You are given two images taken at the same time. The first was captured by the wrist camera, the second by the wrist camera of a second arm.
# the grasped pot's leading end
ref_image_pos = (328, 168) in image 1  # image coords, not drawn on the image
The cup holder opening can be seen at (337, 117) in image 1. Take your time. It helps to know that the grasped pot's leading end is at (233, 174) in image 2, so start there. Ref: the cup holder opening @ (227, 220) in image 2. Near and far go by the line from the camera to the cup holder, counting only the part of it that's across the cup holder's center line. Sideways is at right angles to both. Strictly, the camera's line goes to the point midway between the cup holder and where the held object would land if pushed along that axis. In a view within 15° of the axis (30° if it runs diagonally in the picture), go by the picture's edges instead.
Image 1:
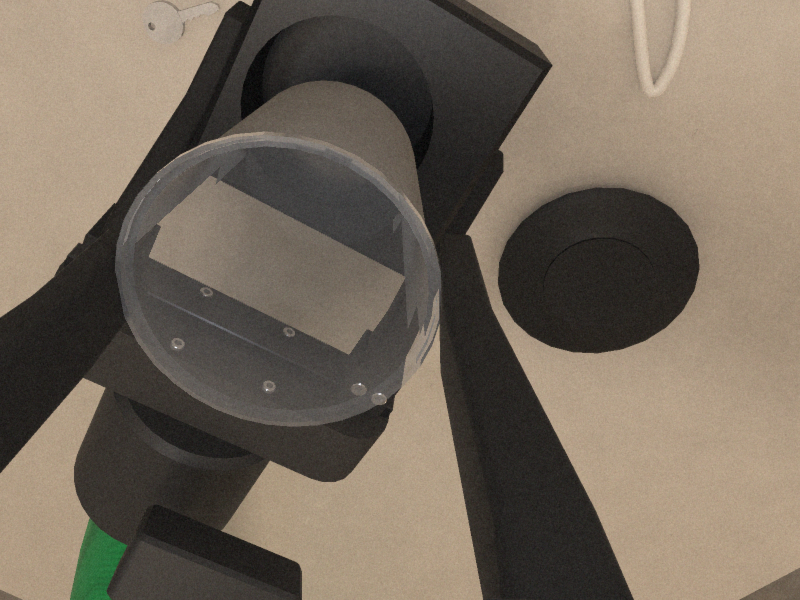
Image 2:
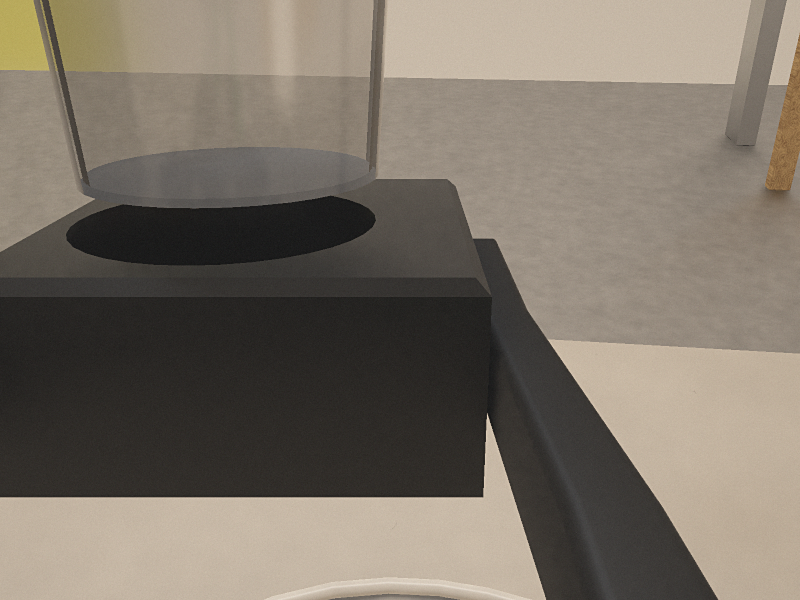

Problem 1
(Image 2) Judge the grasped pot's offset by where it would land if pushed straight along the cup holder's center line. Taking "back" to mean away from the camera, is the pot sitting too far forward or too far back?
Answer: too far forward
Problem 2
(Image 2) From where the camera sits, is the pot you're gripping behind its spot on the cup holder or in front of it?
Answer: In front
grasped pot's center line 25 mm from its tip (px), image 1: (315, 202)
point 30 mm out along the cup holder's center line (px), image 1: (322, 150)
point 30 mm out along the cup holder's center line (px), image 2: (212, 40)
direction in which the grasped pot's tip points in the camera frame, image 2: [0.00, 0.94, 0.34]
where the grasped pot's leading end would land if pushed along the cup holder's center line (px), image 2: (238, 236)
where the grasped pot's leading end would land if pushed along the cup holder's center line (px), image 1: (333, 157)
